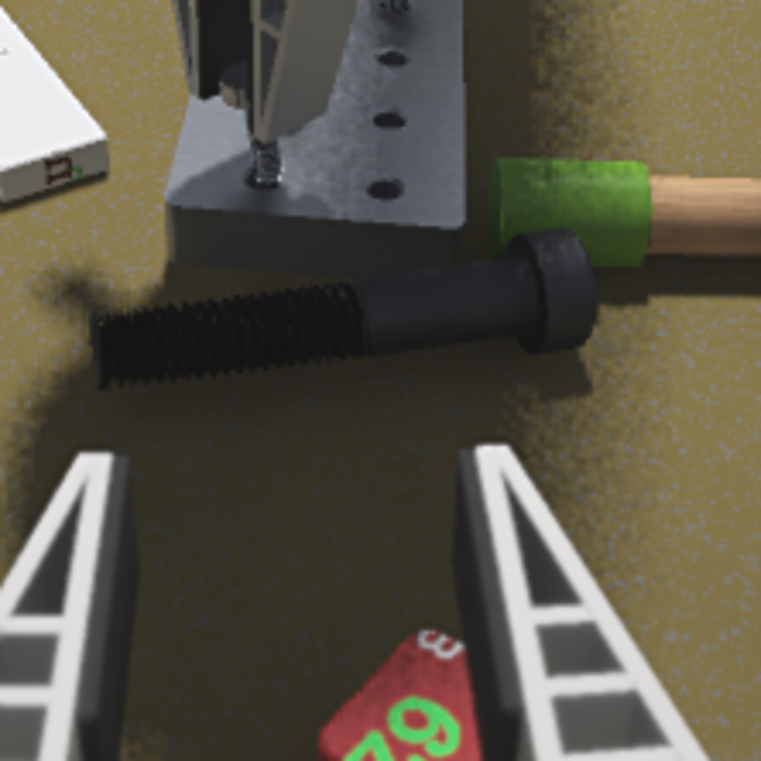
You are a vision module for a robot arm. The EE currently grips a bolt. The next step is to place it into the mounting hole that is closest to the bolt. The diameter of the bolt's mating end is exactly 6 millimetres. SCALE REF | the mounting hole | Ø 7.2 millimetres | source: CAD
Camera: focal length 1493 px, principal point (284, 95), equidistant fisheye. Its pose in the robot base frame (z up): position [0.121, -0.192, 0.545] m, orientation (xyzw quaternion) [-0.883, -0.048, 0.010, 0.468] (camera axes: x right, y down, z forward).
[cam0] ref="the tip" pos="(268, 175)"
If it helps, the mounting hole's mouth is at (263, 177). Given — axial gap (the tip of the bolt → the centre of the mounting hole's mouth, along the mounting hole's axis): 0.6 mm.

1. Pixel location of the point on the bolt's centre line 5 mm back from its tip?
(265, 156)
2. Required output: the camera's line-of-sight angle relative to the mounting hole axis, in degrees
53
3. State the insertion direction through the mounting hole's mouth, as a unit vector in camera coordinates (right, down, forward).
[-0.03, 0.83, 0.56]
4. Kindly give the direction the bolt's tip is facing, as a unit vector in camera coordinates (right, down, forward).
[0.12, 0.87, 0.48]
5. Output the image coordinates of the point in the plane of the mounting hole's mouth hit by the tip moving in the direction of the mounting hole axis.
(268, 178)
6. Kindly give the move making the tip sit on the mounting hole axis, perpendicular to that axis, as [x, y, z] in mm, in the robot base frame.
[-1.2, 0.0, 0.0]
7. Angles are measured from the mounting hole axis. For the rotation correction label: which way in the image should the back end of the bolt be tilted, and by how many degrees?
Right, 9°
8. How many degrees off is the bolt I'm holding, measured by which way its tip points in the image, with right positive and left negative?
9°
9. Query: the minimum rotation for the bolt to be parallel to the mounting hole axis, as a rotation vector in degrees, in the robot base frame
[5, 9, 0]
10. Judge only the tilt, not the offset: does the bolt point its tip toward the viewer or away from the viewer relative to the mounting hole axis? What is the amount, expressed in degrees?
Unclear from this view: probably between 10° toward and 26° away. I'd look again from closer, or from another side.
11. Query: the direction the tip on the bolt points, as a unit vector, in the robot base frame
[0.16, -0.08, -0.98]
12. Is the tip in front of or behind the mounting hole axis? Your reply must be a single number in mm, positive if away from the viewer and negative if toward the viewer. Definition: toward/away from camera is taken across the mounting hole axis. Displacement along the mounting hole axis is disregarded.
-0.1
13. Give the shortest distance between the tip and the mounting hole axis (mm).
1.2
